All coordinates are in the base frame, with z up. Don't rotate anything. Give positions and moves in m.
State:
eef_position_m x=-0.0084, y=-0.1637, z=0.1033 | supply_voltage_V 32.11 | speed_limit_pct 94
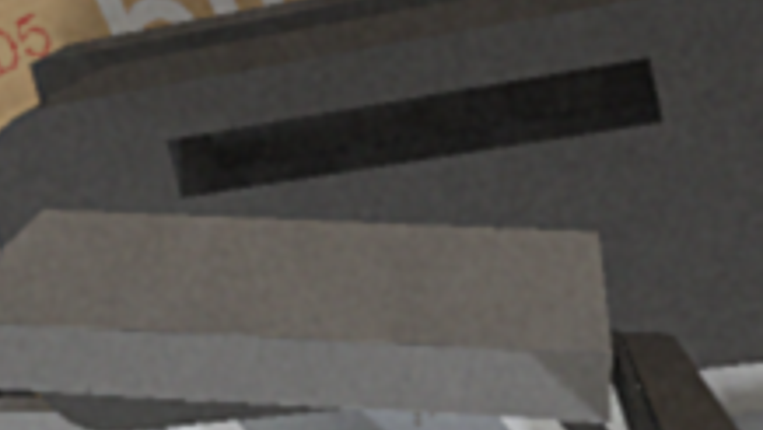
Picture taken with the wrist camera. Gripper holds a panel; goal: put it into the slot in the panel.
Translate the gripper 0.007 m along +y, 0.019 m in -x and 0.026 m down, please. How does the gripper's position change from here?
x=-0.0190, y=0.0070, z=-0.0260
